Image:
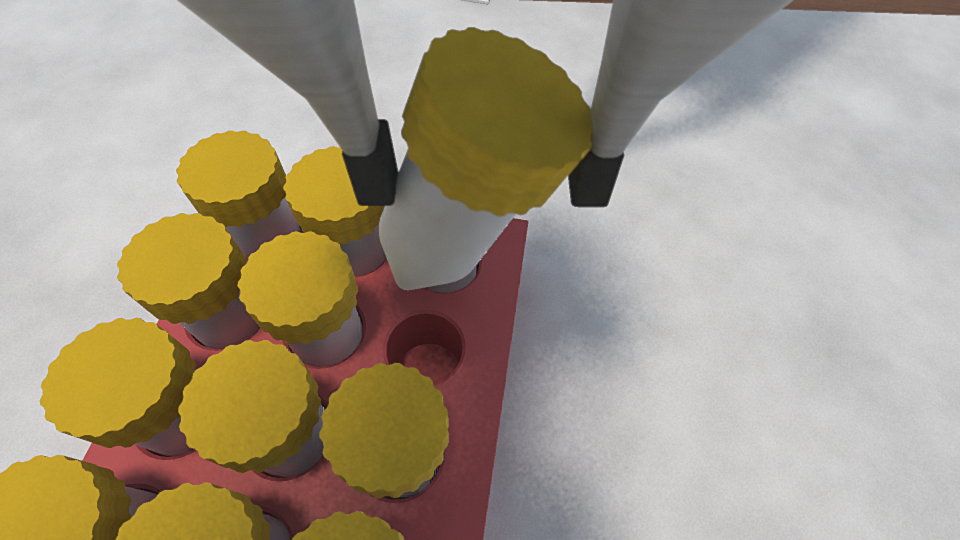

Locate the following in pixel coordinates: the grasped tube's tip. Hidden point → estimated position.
(406, 279)
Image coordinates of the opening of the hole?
(424, 346)
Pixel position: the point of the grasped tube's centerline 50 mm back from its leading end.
(474, 161)
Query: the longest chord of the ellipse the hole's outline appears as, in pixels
77 px
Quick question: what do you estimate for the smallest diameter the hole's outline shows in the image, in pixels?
71 px
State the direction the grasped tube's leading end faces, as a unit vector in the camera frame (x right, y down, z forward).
[-0.38, 0.47, 0.80]
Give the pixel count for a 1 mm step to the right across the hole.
2.9
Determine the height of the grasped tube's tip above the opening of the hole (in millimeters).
44.1 mm
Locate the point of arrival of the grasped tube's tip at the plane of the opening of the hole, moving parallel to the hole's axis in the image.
(417, 342)
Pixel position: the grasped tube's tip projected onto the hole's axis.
(415, 285)
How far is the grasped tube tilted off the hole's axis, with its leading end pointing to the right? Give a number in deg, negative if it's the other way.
-19
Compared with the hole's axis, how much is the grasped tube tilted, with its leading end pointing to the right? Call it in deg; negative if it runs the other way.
-19
